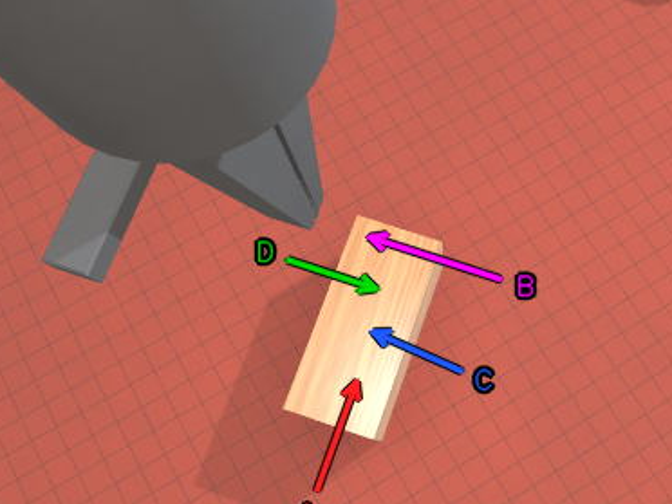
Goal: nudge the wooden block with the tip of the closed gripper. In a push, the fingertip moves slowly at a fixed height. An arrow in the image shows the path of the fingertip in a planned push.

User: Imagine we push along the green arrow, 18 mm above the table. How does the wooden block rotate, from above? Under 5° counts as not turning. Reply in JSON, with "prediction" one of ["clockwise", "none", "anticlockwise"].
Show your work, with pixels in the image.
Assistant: The push goes from (288, 260) to (375, 288).
In the image, it goes mostly right.
The center of mass is at (369, 330).
The push's line passes above the center of mass.
Pushing right, above the center of mass, turns it clockwise.
Answer: {"prediction": "clockwise"}
